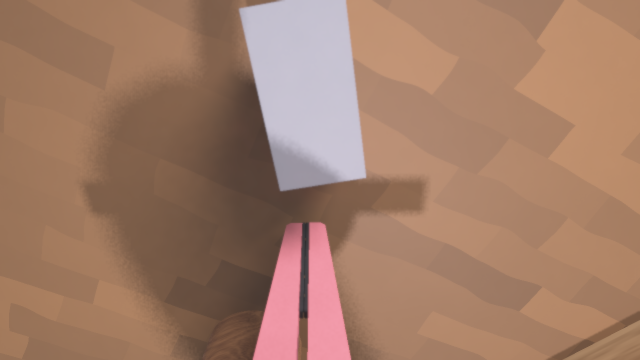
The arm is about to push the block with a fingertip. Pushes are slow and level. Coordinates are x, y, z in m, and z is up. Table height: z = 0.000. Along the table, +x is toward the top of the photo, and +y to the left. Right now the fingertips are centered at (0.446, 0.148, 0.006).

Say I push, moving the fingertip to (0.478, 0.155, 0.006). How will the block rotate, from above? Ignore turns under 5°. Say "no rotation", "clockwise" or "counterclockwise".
clockwise

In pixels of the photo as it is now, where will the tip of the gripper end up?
(284, 151)

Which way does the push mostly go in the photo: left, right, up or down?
up
